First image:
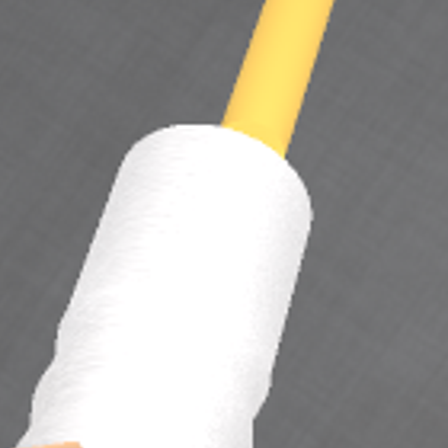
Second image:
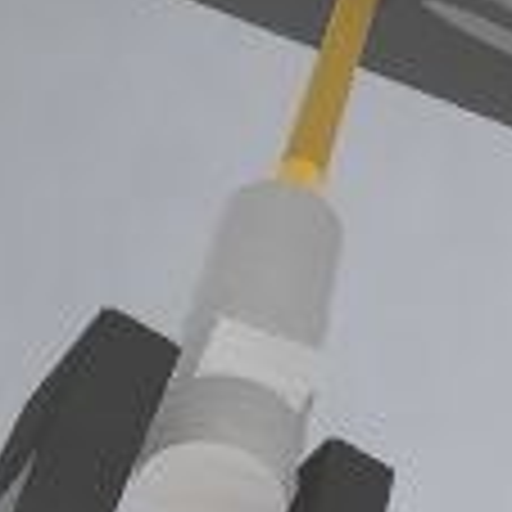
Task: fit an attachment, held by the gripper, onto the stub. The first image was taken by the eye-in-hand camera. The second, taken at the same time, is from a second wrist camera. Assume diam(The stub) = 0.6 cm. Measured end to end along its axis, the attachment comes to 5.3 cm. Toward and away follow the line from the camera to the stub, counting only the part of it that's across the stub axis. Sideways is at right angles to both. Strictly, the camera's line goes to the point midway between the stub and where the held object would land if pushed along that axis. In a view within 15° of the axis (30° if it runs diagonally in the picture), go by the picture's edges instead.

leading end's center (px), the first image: (216, 199)
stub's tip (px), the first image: (250, 149)
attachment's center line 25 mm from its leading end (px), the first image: (149, 407)
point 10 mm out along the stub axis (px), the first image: (227, 216)
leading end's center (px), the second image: (280, 231)
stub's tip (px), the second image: (299, 178)
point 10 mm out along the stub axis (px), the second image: (286, 217)
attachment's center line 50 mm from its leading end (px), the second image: (216, 479)
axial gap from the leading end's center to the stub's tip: 10 mm
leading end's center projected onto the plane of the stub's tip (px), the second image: (294, 190)
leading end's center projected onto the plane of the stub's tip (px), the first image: (240, 129)
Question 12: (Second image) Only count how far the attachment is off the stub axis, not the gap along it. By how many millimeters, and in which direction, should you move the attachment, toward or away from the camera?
2 mm toward the camera
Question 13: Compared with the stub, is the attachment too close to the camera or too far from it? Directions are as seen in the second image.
Too far
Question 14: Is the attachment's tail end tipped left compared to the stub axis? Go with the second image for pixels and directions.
no
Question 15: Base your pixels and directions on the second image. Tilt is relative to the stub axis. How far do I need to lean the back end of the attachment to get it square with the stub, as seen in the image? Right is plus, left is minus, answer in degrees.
-2°
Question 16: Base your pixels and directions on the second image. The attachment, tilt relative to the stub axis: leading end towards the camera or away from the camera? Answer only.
away
